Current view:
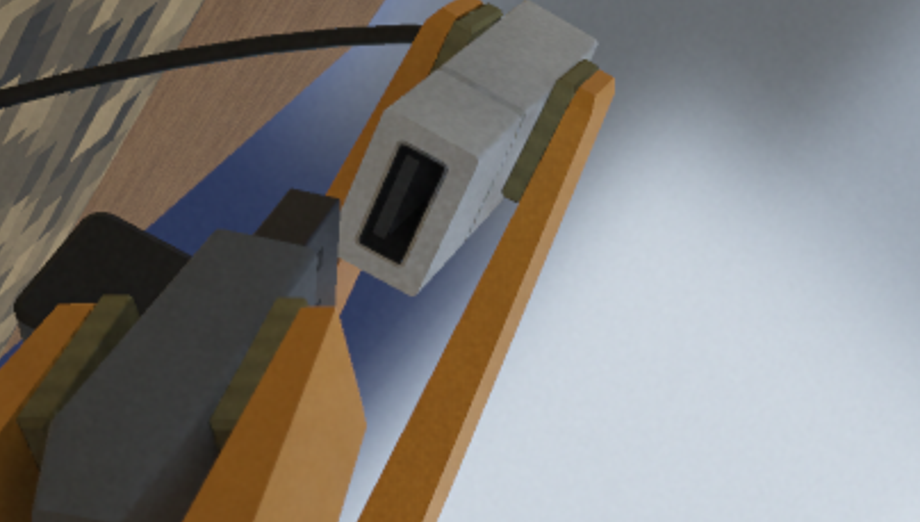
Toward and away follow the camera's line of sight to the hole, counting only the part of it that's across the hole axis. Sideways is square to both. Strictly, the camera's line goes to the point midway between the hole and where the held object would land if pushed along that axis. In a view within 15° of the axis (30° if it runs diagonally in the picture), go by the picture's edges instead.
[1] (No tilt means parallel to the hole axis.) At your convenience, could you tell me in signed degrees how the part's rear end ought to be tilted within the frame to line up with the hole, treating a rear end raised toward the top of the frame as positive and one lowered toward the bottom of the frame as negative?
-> +6.6°
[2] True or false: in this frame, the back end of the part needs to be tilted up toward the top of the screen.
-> True
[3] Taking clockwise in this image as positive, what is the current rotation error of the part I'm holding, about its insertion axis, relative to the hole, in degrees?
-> -16.3°
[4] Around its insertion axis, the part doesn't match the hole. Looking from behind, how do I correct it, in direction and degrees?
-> Clockwise by 16.3°
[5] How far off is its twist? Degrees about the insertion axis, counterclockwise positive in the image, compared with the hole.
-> +16.3
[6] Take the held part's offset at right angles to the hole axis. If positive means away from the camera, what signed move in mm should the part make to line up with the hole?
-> -1.4 mm
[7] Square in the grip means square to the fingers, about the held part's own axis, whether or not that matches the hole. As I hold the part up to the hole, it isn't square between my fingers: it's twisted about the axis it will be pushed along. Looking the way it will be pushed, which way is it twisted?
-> Clockwise
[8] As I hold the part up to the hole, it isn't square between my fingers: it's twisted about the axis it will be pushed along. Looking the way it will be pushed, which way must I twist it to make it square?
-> Counterclockwise
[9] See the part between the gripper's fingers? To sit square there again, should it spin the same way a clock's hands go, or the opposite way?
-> It should spin the opposite way to a clock's hands, by 12.8°.
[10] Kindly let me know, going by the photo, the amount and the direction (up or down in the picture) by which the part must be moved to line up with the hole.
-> Down, 2.3 mm
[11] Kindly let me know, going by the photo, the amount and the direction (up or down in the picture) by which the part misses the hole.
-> Up, 2.3 mm
